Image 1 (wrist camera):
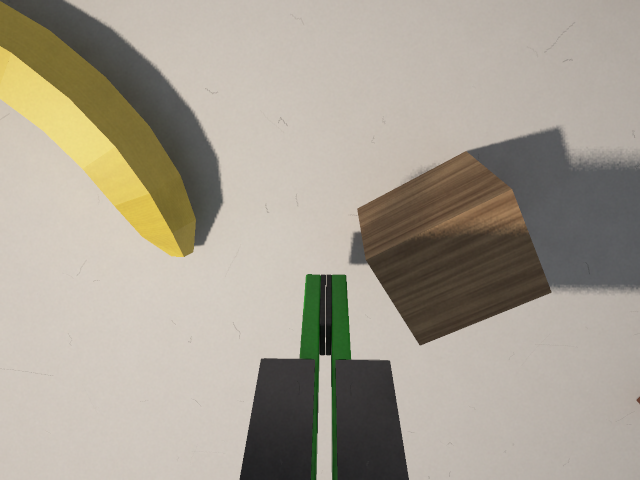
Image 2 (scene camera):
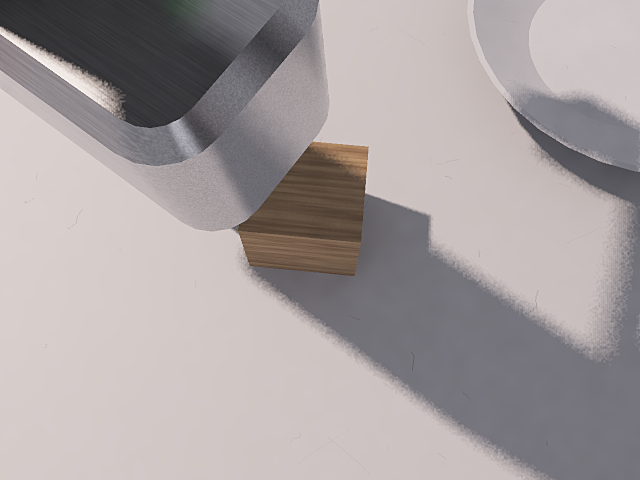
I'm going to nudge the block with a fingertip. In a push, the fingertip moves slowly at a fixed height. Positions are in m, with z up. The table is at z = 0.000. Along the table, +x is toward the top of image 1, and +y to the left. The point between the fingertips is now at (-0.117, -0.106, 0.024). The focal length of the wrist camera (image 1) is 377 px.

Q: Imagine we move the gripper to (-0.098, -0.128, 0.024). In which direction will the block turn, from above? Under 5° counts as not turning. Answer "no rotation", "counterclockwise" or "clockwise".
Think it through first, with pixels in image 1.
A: The push goes from (325, 289) to (387, 246).
In image 1, it goes mostly right.
The center of mass is at (443, 245). Projected to the push's height, it's at (446, 250).
The push's line passes above the center of mass.
Pushing right, above the center of mass, turns it clockwise.
Answer: clockwise

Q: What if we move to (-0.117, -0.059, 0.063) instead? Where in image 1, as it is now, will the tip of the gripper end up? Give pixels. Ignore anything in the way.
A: (171, 363)

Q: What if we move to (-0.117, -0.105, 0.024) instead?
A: (324, 289)

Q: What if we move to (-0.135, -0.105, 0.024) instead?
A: (323, 324)
